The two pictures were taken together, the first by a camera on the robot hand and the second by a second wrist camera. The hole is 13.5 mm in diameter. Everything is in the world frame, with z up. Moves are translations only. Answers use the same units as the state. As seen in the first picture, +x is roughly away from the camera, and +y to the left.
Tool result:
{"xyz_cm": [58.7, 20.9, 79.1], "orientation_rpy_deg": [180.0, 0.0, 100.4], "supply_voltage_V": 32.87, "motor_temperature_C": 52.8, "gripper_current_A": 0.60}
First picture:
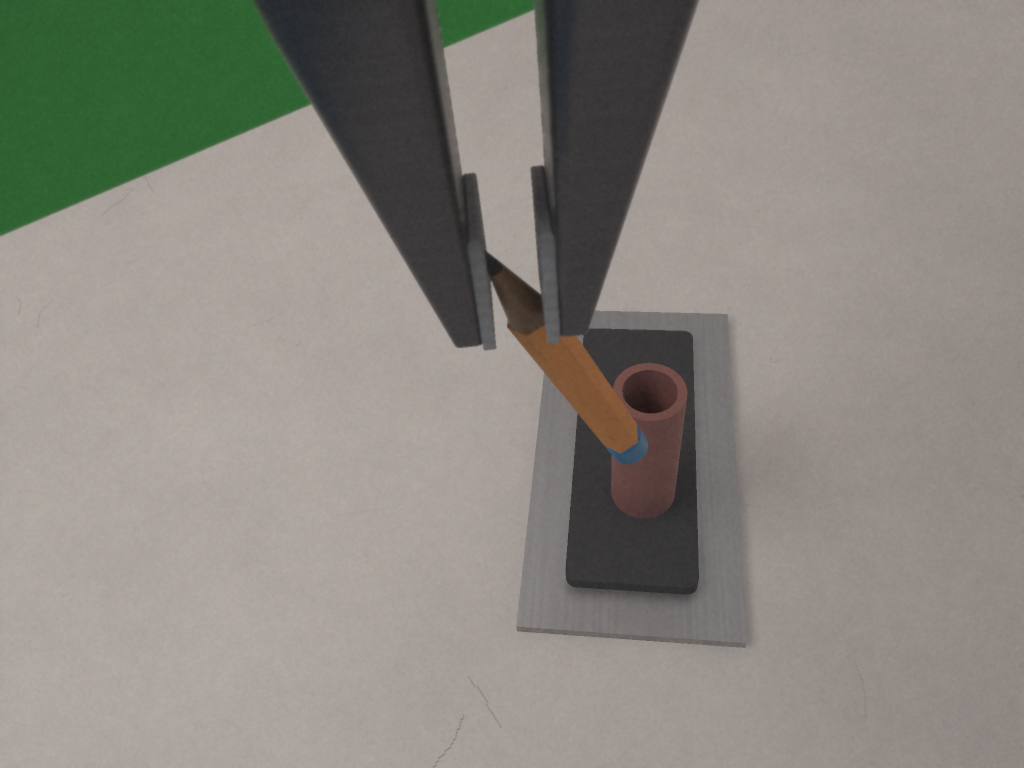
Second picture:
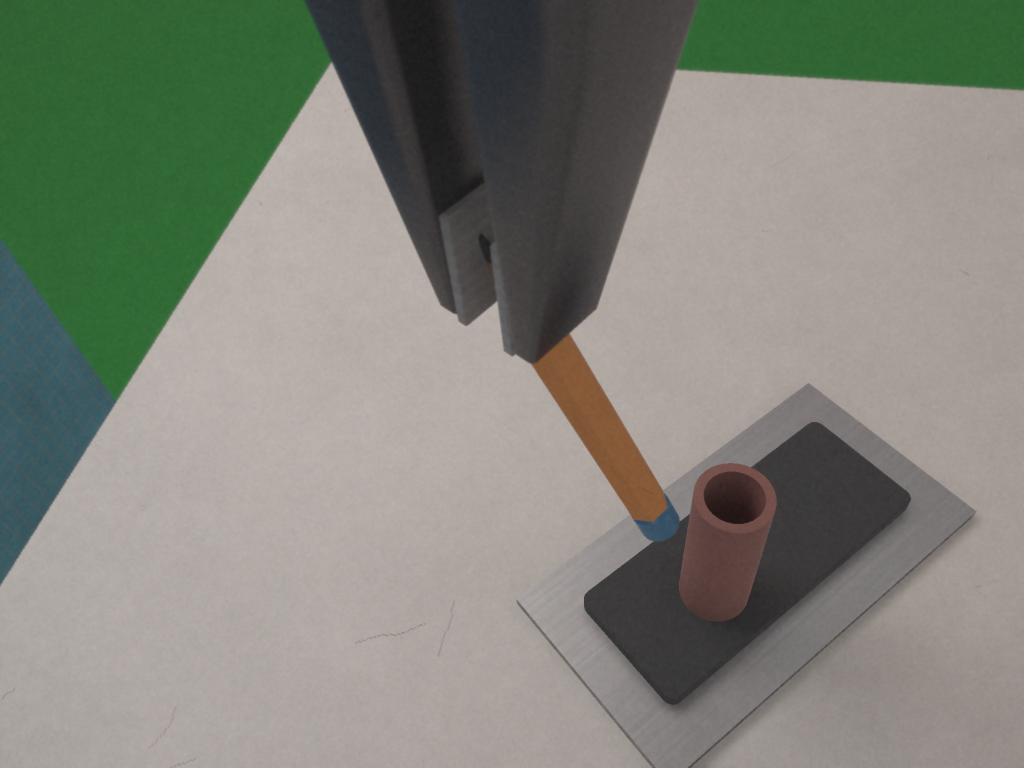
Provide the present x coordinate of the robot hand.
58.7
